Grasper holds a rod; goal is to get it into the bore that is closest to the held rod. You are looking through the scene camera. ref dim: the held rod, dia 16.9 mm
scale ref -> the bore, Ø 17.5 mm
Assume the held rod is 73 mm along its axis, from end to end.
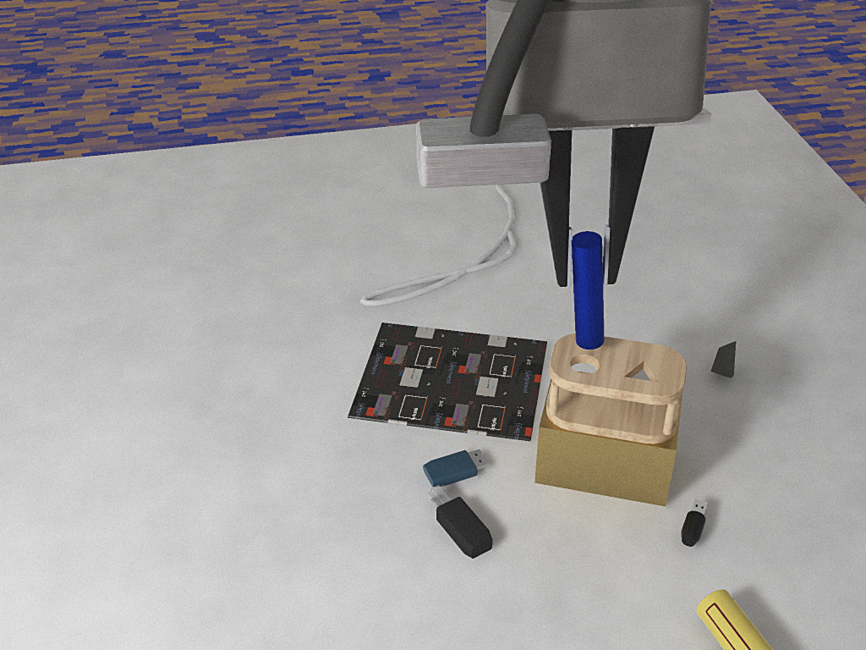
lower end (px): (590, 340)
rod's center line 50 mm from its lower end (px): (587, 272)
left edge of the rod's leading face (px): (575, 339)
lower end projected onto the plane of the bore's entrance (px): (588, 353)
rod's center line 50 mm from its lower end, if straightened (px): (597, 272)
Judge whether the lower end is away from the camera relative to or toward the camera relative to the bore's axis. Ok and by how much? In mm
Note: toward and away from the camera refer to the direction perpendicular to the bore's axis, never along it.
away, 10.0 mm
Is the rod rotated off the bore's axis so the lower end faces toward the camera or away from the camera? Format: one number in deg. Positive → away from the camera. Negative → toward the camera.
1.3
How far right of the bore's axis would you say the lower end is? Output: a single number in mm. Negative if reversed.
1.6
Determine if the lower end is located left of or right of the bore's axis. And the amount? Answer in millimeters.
right, 1.6 mm
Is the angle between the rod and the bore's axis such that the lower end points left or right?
right
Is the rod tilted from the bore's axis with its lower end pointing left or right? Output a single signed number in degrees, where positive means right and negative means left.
6.2
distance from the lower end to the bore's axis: 10.2 mm
